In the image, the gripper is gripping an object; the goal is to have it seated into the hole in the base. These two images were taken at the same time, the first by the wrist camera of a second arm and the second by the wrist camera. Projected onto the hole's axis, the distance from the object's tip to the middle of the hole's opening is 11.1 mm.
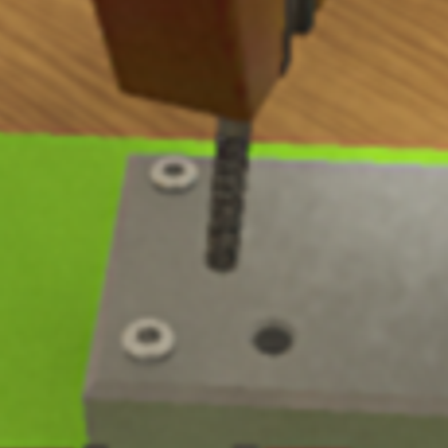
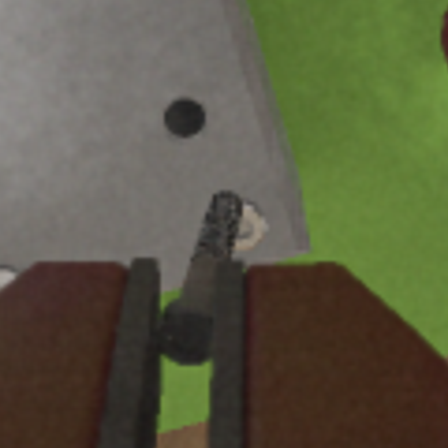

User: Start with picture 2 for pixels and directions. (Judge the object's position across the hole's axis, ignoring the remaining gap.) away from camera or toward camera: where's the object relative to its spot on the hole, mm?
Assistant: away from camera, 3.6 mm
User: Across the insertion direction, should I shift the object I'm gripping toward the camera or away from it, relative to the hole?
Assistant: I should shift it toward the camera.
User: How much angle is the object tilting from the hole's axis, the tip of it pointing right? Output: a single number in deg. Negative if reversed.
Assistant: 7.3
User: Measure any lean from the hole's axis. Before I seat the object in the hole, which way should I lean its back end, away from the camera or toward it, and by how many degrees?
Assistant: Away from the camera, by 2.3 degrees.
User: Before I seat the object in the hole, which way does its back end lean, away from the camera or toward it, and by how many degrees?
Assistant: Toward the camera, by 2.3 degrees.
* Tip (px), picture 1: (221, 264)
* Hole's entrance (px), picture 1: (272, 336)
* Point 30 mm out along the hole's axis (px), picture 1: (280, 63)
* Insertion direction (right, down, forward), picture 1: [0.00, 0.69, 0.72]
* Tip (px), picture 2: (226, 206)
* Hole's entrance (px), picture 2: (184, 120)
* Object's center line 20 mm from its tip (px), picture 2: (196, 308)
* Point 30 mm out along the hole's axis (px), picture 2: (181, 268)
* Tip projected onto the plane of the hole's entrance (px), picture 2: (224, 156)
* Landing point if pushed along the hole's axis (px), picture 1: (222, 353)
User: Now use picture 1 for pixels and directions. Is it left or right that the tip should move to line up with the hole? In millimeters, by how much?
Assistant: Right, 4.6 mm
